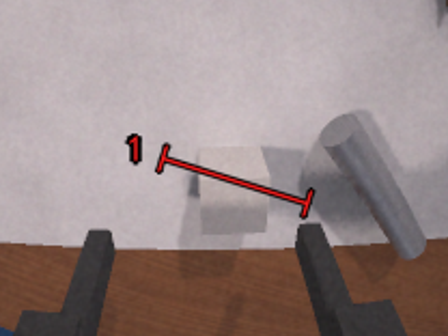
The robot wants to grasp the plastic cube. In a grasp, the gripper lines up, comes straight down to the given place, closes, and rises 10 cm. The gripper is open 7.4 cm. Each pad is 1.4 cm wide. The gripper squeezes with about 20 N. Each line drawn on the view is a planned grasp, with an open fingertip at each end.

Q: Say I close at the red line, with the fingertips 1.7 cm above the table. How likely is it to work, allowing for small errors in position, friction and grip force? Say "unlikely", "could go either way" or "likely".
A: likely
